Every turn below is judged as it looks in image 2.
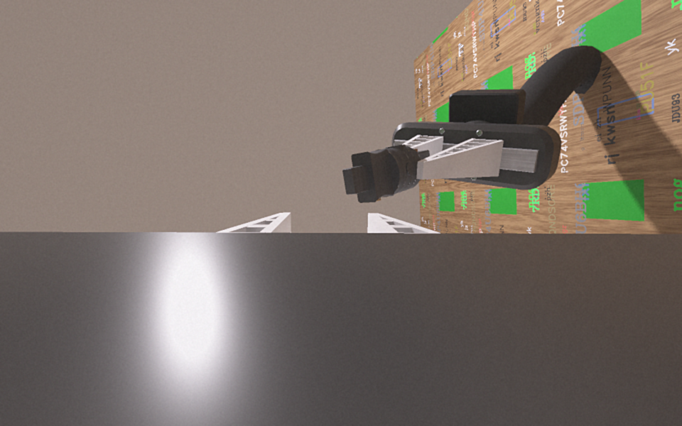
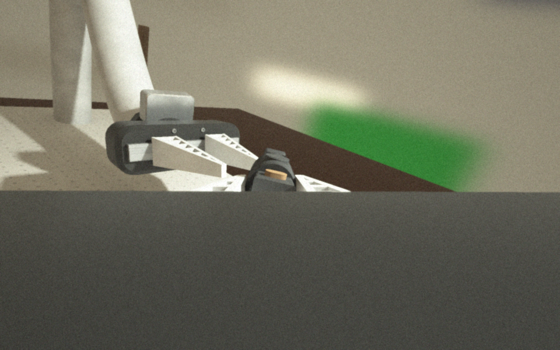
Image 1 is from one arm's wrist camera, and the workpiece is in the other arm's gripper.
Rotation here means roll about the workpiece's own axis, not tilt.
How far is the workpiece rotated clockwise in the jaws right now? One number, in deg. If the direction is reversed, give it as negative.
13

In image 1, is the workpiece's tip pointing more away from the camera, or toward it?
Toward

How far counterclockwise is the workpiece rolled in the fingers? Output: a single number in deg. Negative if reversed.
-13
